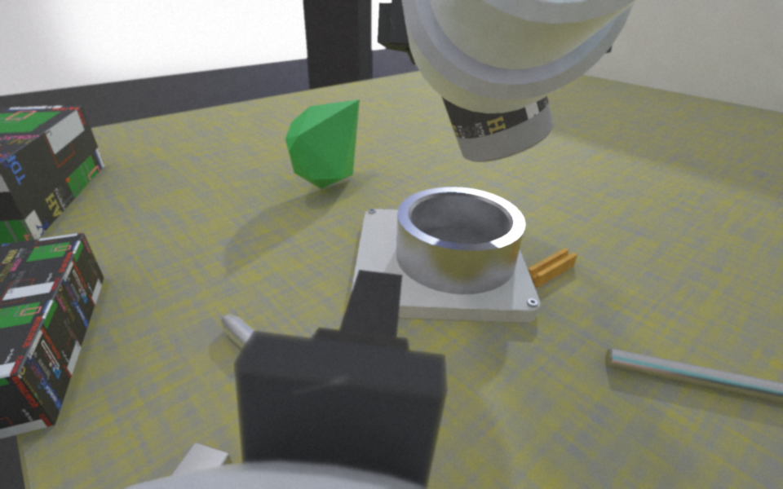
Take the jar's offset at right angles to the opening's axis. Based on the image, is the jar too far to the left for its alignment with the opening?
No
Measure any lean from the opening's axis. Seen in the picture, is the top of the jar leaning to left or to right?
left
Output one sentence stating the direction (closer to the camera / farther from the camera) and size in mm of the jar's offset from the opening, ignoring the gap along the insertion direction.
The jar is 21 mm farther from the camera.
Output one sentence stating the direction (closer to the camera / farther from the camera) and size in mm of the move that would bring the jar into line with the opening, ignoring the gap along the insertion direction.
Move it 21 mm closer to the camera.
